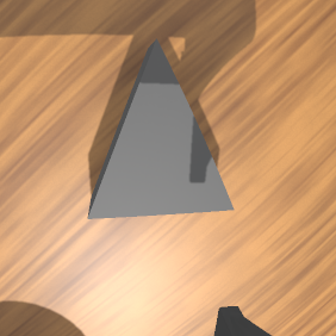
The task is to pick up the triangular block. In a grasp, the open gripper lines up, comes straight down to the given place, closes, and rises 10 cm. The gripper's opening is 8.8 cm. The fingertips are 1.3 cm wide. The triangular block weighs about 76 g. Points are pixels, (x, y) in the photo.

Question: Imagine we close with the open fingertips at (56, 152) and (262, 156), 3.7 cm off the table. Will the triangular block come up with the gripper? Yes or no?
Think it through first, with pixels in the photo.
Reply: Way in: clear.
Between the pads: nothing. They close 0.3 cm short of it.
Answer: No
